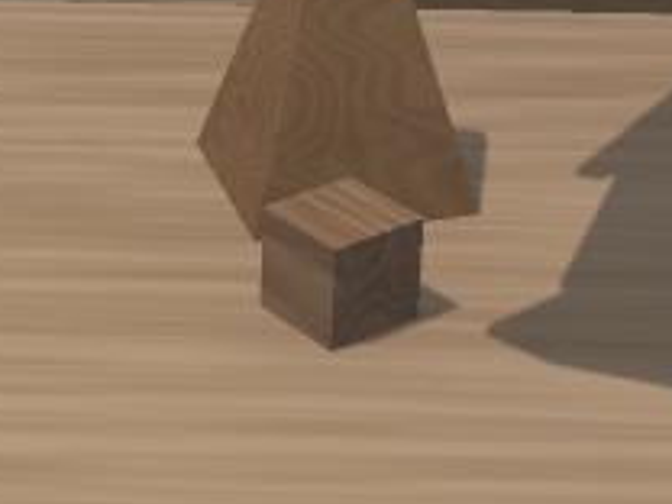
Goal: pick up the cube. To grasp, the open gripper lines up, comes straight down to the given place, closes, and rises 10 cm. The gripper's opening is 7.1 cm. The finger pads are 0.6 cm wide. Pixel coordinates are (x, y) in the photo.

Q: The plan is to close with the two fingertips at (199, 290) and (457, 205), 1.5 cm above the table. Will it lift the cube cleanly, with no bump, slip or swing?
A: Yes
